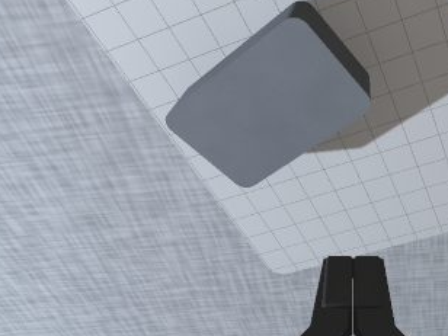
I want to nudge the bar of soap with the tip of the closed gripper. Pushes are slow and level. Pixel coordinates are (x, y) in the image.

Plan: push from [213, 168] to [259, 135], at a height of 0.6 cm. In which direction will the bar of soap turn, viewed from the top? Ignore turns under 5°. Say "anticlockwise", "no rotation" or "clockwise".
anticlockwise
